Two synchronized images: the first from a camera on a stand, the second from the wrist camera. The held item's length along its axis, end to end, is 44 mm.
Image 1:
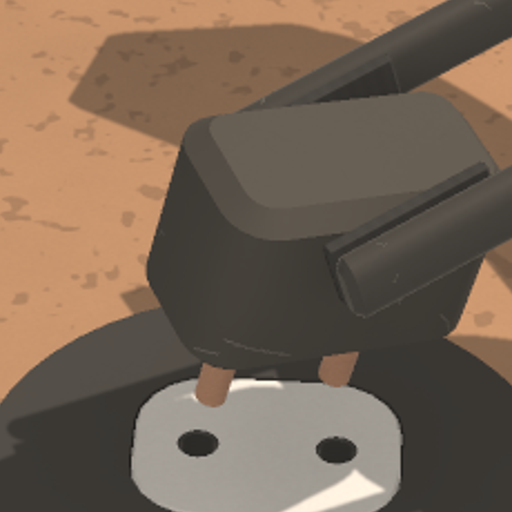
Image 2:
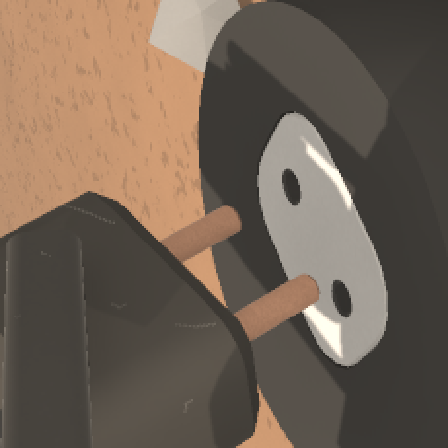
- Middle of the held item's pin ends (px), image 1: (271, 387)
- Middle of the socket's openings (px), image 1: (267, 446)
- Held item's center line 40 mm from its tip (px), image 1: (345, 170)
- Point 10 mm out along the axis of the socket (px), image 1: (269, 390)
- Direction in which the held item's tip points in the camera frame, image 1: [-0.23, 0.70, 0.68]
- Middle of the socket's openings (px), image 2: (316, 241)
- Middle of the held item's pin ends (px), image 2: (272, 249)
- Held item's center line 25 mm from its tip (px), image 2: (124, 333)
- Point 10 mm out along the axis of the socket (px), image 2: (256, 258)
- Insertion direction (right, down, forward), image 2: [0.95, -0.26, 0.20]
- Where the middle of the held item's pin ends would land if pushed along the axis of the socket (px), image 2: (322, 235)
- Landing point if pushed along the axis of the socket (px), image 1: (270, 434)
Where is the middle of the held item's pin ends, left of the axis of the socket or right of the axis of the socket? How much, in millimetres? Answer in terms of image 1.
0 mm
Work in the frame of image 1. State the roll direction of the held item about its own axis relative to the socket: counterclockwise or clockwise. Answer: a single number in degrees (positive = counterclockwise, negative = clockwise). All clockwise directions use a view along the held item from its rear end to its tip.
+28
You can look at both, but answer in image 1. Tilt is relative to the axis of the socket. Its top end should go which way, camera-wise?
Away from the camera.
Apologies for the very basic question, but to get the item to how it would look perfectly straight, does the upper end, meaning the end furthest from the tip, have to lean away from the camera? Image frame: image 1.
Yes
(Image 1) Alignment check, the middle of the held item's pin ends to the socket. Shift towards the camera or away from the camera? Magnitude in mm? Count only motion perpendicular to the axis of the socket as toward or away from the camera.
Towards, 3 mm
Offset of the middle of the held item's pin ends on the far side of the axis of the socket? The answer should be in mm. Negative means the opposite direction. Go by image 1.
+3
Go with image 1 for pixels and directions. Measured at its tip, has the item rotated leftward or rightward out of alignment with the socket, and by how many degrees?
Leftward, 12°
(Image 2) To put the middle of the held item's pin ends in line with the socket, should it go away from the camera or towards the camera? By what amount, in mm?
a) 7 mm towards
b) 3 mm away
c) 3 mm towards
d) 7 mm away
b
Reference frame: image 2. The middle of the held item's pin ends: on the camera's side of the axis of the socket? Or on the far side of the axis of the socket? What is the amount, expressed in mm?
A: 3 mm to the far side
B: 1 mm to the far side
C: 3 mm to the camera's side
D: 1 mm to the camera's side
C
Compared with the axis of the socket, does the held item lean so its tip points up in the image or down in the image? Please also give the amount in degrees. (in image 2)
Up, 13°
